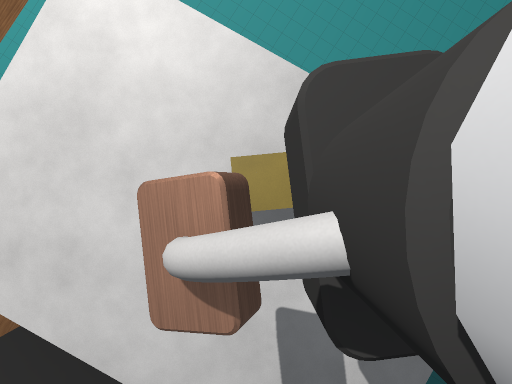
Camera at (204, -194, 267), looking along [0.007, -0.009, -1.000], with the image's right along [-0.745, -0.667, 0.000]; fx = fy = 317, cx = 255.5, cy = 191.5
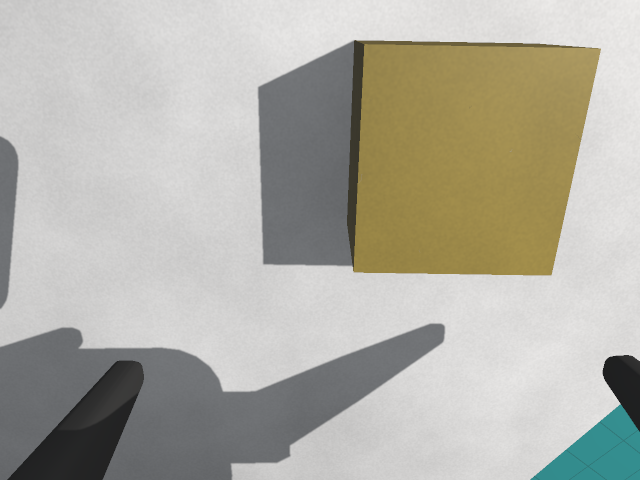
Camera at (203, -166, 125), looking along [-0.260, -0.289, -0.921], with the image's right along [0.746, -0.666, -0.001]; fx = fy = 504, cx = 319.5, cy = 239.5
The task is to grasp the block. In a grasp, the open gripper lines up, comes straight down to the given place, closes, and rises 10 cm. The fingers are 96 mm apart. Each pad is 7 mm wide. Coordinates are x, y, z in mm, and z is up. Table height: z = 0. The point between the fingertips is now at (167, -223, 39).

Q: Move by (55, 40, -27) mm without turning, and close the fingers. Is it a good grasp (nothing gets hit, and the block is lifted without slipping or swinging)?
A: No

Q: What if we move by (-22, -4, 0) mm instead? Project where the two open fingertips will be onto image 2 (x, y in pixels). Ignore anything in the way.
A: (92, 437) and (524, 433)

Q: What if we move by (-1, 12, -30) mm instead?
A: (141, 271) and (515, 266)

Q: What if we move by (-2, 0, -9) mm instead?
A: (150, 351) and (575, 346)
